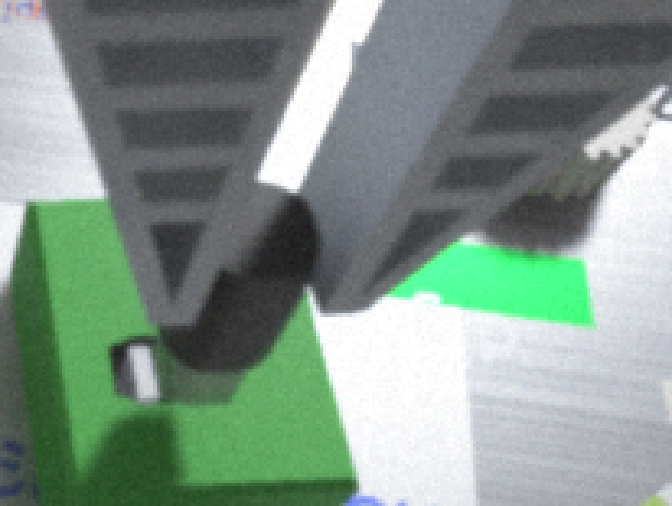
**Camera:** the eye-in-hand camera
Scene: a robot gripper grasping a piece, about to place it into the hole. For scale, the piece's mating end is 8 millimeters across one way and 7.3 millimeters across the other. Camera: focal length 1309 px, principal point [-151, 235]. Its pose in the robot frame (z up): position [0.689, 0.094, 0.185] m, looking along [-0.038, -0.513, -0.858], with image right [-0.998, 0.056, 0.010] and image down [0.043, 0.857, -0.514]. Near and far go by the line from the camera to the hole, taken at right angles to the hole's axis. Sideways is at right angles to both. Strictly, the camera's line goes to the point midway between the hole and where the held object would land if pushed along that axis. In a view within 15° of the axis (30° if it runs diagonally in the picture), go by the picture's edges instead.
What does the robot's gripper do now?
Shift the piece 4 mm left and 1 mm away from the camera. Then push it straight in.
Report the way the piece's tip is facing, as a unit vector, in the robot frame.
[-0.02, 0.01, -1.00]
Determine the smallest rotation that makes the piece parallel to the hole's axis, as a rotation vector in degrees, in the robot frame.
[-1, -1, 0]
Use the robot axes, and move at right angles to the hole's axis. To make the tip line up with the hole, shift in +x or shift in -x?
+x
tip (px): [188, 373]
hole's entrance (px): [145, 369]
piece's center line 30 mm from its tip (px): [257, 231]
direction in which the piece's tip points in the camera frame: [0.01, 0.52, 0.85]
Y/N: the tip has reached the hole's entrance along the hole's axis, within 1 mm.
no
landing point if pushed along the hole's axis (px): [177, 393]
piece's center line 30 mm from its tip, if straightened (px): [264, 235]
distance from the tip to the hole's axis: 5 mm
